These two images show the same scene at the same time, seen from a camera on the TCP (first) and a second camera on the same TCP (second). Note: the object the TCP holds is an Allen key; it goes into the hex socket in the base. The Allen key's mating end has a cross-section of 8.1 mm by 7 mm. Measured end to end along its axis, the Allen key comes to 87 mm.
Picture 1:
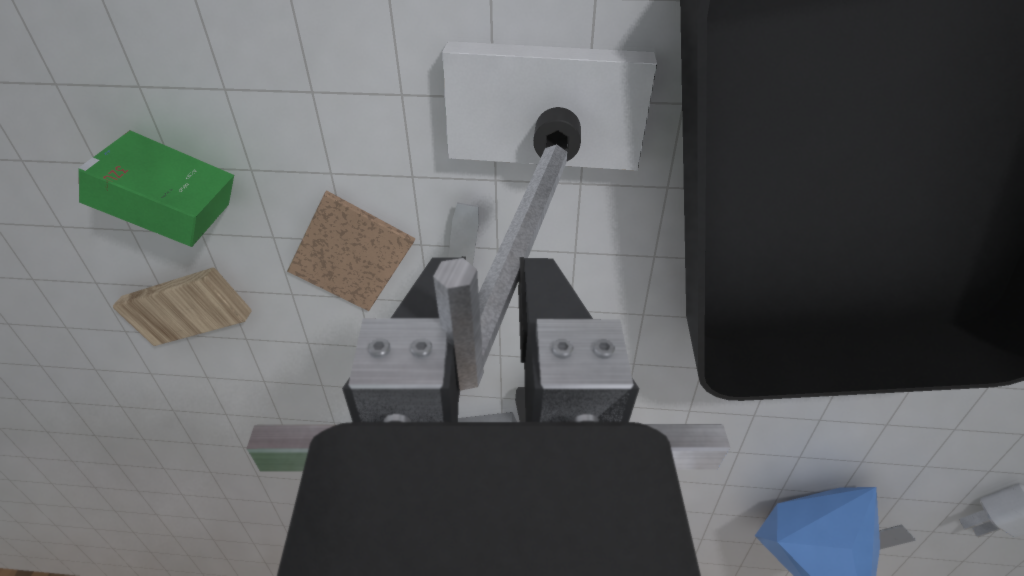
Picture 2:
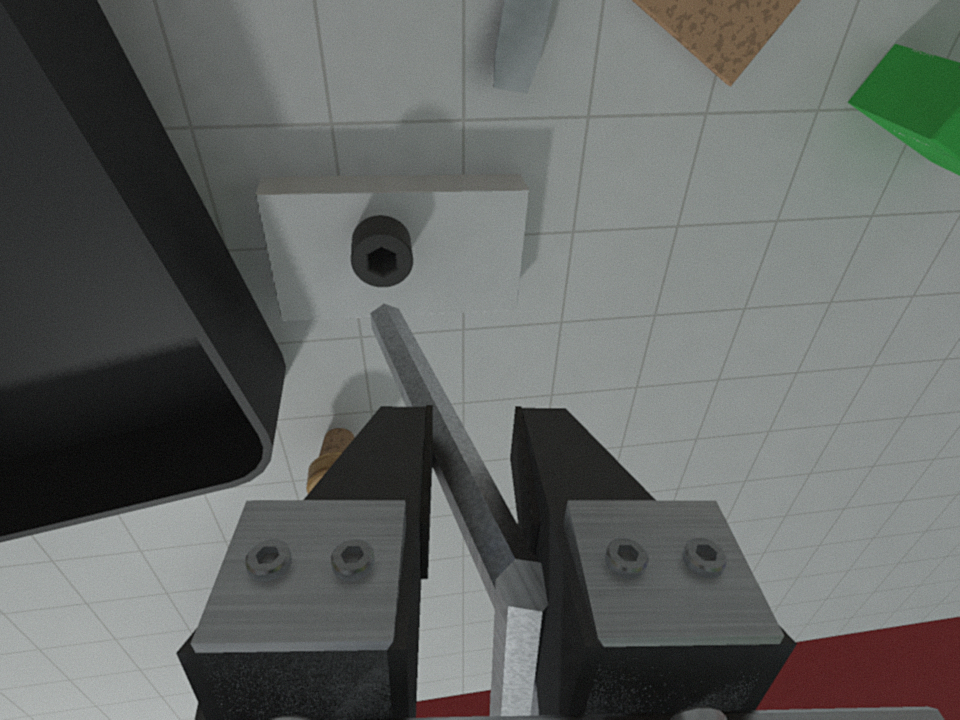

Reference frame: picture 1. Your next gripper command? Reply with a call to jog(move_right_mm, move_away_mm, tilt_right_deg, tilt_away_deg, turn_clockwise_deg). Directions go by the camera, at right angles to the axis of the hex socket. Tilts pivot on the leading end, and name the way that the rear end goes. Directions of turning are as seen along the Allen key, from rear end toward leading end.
jog(-0.1, 4.9, 11, -7, 0)
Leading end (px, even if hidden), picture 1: (556, 154)
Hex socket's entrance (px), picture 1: (556, 142)
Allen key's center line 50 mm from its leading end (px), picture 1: (509, 263)
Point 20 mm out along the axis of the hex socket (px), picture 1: (554, 171)
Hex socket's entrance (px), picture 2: (382, 261)
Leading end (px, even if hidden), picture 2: (384, 317)
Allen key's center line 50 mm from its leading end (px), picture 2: (447, 445)
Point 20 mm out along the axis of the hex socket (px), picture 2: (384, 304)
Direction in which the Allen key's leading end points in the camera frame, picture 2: [-0.35, -0.50, 0.79]
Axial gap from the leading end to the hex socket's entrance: 1.8 cm
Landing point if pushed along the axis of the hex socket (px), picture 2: (383, 278)
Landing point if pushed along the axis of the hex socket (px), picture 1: (558, 129)
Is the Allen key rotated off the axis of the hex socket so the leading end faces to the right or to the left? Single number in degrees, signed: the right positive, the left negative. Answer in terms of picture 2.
-11
